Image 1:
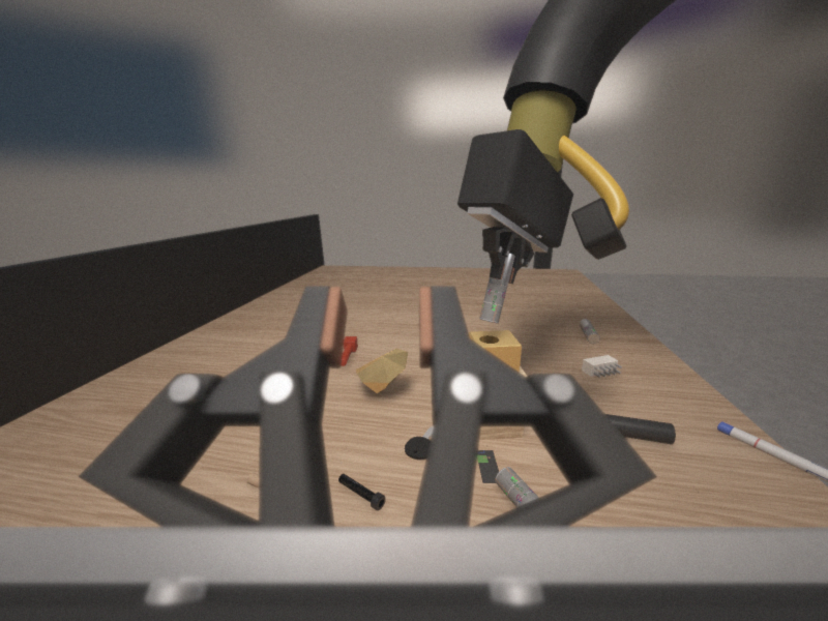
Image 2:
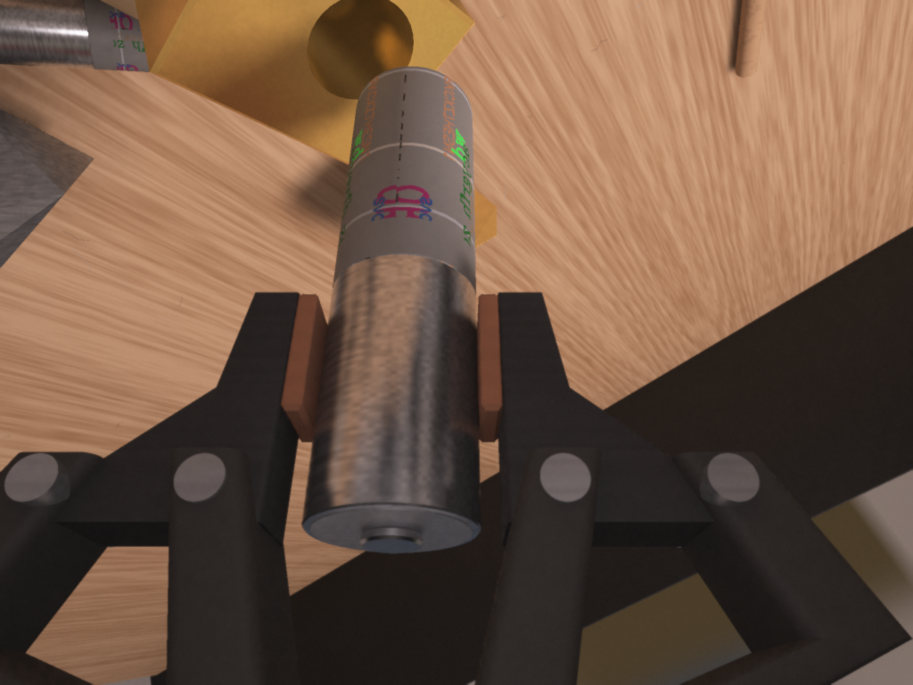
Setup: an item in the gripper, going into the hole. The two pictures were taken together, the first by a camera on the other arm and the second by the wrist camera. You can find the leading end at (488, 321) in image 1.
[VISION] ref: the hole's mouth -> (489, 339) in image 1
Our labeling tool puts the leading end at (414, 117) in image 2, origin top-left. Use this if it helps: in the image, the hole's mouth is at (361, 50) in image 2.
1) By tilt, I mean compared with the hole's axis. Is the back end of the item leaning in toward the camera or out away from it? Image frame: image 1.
away

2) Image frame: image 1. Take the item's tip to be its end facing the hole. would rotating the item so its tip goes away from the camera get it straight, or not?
yes

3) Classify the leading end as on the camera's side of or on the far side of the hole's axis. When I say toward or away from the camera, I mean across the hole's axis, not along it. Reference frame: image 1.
camera's side

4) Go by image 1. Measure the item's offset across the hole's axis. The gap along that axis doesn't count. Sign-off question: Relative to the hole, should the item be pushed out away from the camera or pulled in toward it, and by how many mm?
Out away from the camera, 2.4 mm

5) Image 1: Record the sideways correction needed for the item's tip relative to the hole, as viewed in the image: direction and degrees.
Right, 10.1°
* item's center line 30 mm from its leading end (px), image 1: (496, 290)
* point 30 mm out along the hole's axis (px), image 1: (490, 310)
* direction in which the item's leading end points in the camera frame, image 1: [-0.22, 0.97, 0.07]
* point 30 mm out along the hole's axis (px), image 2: (419, 162)
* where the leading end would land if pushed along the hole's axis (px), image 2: (376, 47)
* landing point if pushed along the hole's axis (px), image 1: (487, 340)

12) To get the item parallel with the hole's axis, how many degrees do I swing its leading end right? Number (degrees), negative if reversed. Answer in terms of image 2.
-20.1

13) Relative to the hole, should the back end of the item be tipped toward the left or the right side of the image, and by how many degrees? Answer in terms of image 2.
Toward the right side, 20.1 degrees
